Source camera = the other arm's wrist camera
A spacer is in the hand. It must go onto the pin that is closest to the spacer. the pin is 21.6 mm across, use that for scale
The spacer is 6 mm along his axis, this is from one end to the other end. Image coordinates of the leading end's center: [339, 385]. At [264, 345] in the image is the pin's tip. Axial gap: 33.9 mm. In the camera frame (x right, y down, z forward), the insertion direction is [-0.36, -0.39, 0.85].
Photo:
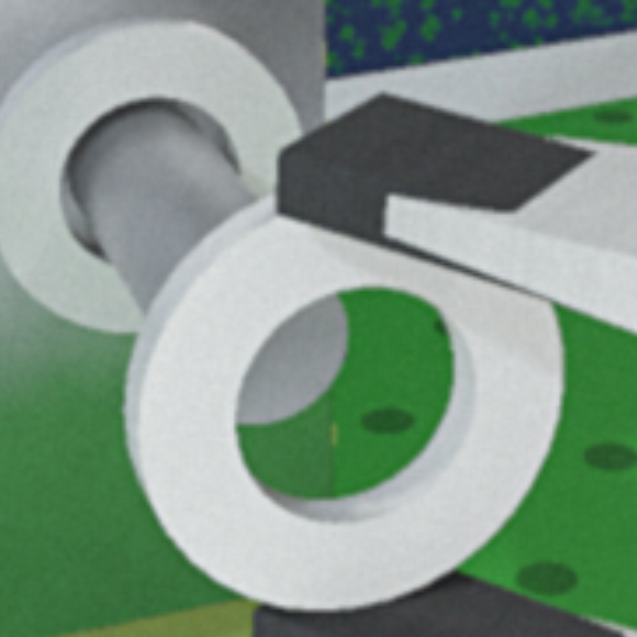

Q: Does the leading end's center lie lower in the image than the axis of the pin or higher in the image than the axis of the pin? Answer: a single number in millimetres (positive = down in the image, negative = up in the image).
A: -11
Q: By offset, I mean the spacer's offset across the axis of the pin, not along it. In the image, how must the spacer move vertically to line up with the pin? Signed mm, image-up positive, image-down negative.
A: -11 mm
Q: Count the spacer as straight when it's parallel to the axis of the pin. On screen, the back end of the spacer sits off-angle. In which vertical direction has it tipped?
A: Up
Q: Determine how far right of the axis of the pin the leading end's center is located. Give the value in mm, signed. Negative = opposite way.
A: -2
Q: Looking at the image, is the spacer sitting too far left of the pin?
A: Yes
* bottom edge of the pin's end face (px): [267, 422]
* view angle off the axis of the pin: 31 degrees
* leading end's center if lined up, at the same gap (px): [355, 473]
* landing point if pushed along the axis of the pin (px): [248, 265]
